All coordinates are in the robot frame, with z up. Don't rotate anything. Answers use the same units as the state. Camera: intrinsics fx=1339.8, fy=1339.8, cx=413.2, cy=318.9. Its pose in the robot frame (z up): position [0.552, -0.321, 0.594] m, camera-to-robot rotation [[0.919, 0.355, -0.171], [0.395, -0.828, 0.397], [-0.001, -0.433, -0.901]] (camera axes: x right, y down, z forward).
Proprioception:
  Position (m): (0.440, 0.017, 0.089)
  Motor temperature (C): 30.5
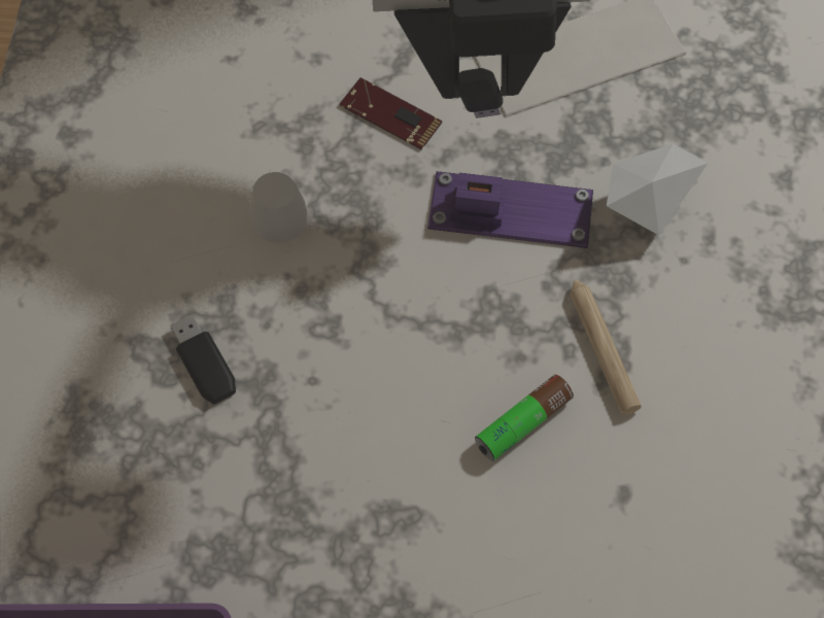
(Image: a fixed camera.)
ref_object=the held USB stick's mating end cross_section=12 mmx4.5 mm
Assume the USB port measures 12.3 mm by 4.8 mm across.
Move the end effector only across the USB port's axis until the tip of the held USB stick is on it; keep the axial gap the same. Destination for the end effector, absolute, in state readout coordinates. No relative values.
(0.443, 0.003, 0.089)

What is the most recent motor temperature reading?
30.5 C

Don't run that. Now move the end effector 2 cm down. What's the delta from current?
(0.000, 0.000, -0.020)
